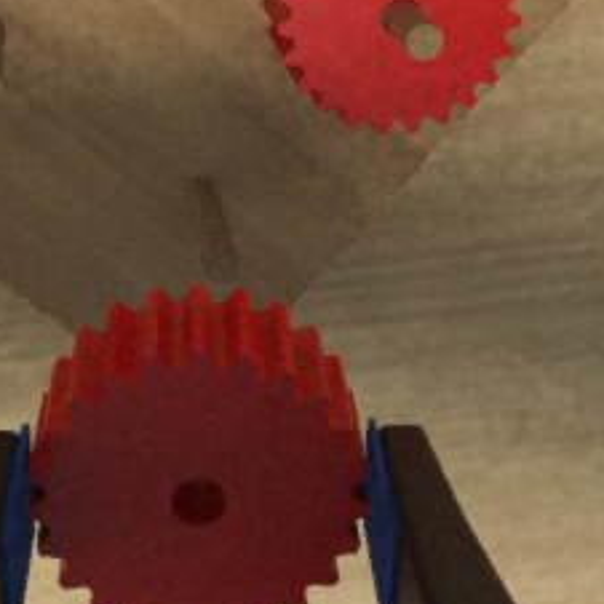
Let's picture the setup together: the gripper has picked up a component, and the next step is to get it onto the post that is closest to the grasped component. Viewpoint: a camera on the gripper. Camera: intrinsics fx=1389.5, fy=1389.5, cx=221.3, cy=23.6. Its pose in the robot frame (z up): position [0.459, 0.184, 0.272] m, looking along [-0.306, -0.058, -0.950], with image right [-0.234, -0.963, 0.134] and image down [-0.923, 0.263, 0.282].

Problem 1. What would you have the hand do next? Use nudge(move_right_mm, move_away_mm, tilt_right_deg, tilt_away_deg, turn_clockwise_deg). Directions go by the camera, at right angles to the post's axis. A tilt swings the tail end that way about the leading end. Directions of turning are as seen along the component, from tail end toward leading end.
nudge(7.8, 0.2, 7, 0, 0)
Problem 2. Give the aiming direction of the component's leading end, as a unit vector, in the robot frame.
[0.00, -0.12, -0.99]
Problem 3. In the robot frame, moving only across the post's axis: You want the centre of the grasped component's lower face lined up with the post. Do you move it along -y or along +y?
-y
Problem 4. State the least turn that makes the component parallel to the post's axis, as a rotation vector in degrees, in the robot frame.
[7, 0, 0]
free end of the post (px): x=222, y=267
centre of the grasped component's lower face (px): x=198, y=424
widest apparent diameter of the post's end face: 37 px
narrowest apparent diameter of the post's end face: 33 px
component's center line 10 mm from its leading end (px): x=198, y=478
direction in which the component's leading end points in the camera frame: [-0.02, -0.31, 0.95]
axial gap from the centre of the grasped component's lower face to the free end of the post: 36.1 mm
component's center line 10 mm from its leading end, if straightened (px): x=209, y=475
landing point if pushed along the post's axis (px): x=167, y=280
